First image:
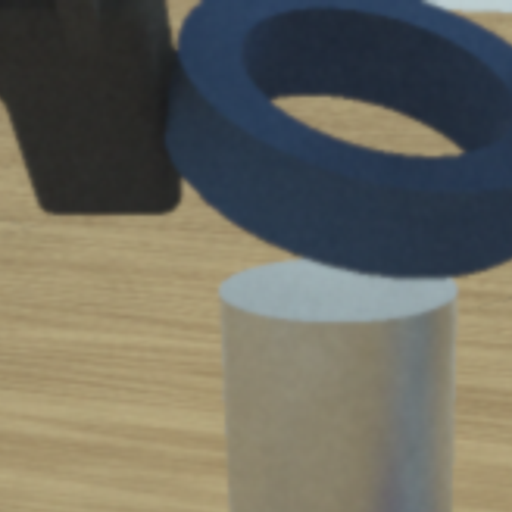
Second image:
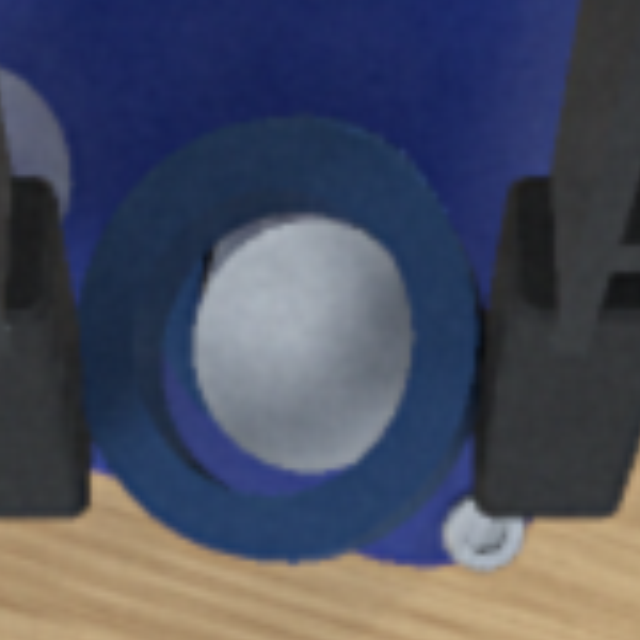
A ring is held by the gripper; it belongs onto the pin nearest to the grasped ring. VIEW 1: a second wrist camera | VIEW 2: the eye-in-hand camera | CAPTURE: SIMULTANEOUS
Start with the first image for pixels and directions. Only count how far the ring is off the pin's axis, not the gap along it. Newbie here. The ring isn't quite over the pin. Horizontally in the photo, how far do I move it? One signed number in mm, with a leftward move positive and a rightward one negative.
+1.3 mm
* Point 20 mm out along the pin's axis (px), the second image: [317, 414]
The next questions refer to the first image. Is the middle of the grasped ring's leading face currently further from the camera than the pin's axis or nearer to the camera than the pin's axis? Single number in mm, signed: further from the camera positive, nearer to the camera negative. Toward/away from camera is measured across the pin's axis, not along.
-0.6
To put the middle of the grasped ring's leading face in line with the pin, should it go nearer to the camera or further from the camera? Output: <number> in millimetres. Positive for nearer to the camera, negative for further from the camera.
-0.6
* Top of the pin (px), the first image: [338, 288]
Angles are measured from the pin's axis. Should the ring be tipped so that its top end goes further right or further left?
left
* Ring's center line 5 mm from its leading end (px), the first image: [376, 89]
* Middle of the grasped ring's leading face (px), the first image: [358, 167]
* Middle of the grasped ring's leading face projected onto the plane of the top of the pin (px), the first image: [358, 290]
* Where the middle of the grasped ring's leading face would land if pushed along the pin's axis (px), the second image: [291, 340]
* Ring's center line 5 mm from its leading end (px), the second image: [273, 347]
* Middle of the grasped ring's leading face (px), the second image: [292, 361]
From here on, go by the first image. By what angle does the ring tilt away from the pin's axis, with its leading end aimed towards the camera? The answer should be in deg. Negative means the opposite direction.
-18
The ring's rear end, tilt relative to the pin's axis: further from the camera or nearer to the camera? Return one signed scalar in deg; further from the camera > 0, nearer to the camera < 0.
-18
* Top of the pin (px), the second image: [311, 350]
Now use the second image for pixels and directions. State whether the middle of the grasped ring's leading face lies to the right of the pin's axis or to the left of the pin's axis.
Left
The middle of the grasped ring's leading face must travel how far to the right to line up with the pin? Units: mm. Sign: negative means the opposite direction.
1.3
